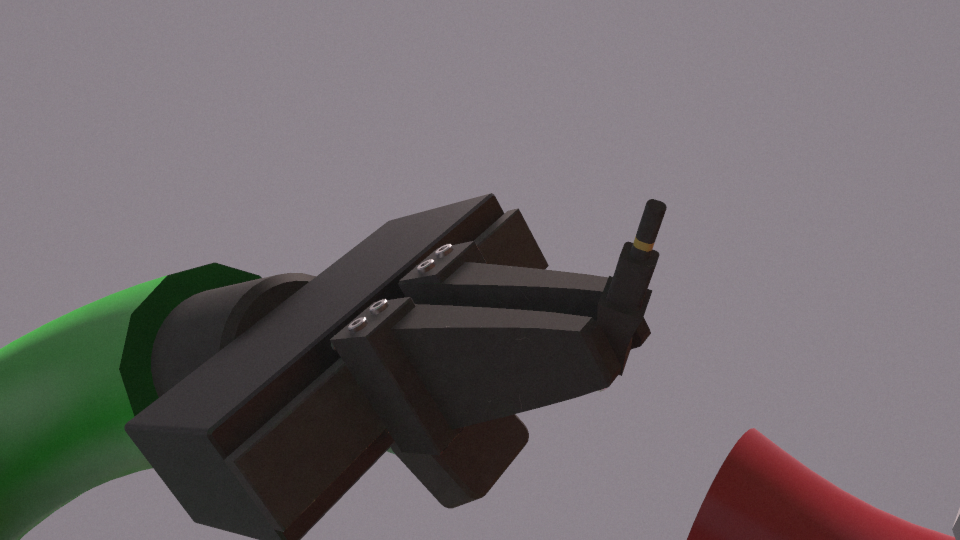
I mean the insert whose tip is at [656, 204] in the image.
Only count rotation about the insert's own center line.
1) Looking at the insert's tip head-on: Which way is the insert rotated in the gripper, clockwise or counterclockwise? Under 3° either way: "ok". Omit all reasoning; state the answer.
counterclockwise
